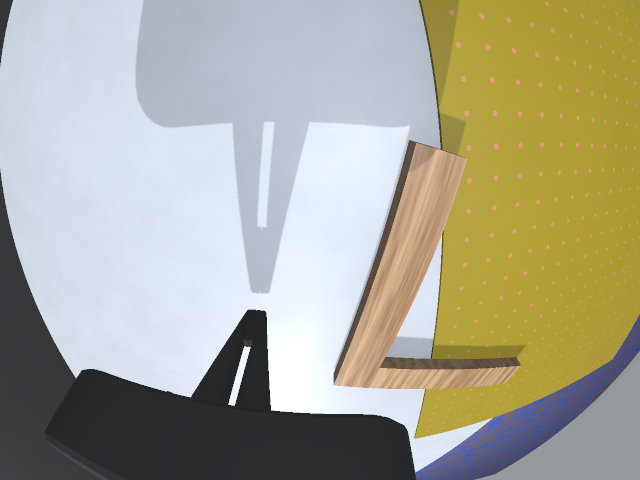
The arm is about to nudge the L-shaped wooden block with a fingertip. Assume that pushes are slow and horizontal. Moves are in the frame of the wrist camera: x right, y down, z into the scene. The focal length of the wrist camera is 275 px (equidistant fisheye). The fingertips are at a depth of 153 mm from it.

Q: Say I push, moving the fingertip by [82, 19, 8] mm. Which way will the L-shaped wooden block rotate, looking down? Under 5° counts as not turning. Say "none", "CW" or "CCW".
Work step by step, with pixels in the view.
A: The push goes from [257, 312] to [393, 338].
In the view, it goes mostly right.
The center of mass is at [424, 340].
The push's line passes through the center of mass.
Pushing right, through the center of mass, slides it with almost no turn.
Answer: none

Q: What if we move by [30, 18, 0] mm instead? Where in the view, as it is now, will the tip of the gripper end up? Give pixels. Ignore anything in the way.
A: [309, 343]
